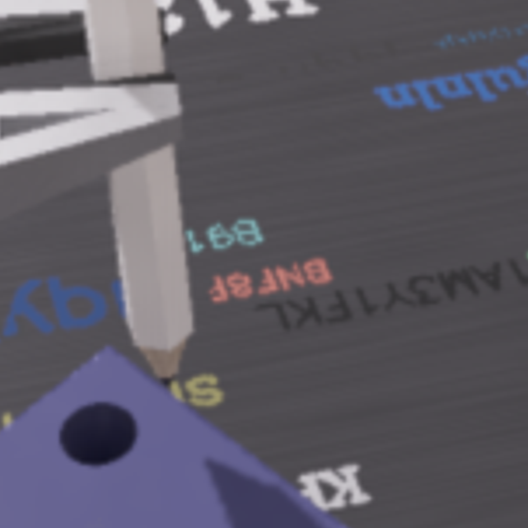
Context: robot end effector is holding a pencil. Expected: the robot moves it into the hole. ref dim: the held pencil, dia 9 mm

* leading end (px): (167, 384)
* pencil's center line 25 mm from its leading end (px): (151, 256)
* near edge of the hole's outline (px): (102, 465)
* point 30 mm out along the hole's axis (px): (74, 284)
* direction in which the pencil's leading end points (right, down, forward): [0.07, 0.78, 0.62]
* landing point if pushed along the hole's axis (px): (173, 427)
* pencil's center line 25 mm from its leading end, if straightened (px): (151, 256)
